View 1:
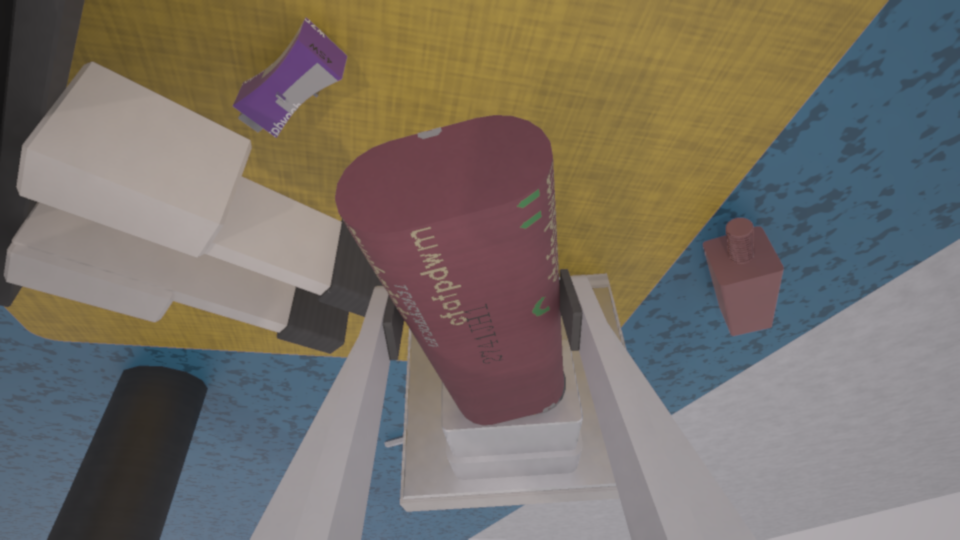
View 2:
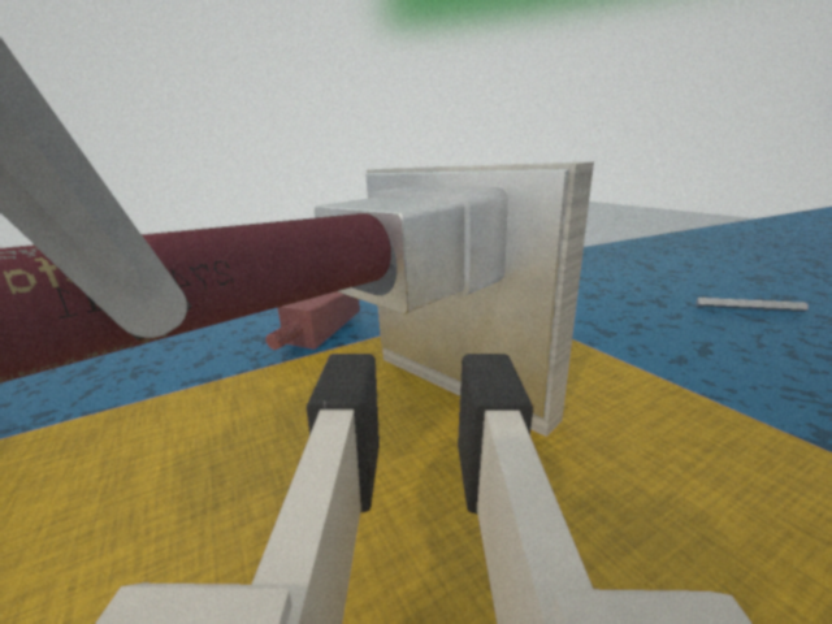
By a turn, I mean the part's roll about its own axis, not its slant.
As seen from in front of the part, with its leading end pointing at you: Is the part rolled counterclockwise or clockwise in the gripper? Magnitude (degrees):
Clockwise, 9 degrees

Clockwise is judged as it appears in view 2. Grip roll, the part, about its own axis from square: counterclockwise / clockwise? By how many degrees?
Counterclockwise, 9 degrees
